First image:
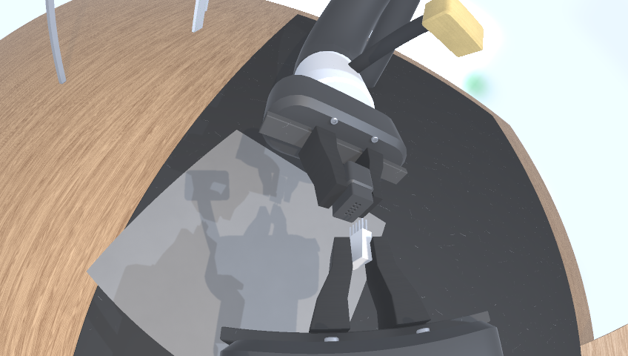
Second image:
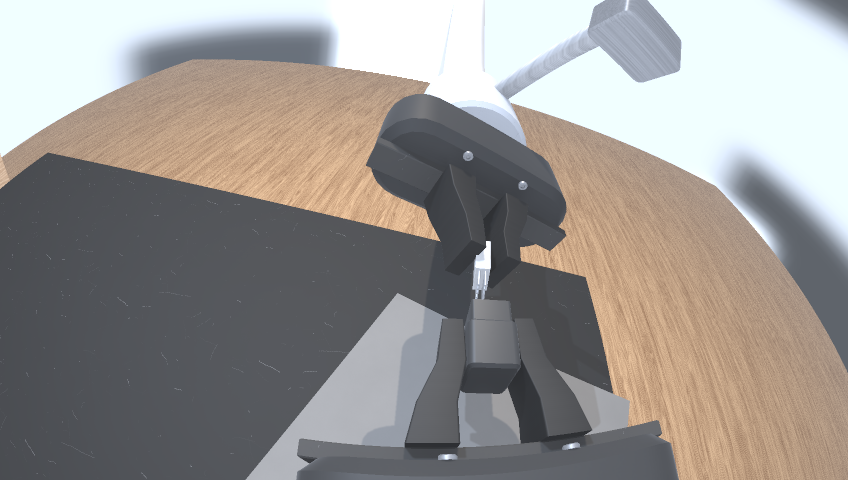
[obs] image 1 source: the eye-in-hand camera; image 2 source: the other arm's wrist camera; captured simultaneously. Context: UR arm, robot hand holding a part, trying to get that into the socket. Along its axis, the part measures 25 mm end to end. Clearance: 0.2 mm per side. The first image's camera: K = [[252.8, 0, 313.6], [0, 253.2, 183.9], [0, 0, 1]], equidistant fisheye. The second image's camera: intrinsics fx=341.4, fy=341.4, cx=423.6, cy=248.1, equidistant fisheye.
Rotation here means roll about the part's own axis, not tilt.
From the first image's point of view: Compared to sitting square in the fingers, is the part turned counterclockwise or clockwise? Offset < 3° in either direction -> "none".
Clockwise
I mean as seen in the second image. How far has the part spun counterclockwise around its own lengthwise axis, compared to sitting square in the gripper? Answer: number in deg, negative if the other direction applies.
29
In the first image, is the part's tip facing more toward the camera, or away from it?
Away
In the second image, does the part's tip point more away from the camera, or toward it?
Toward
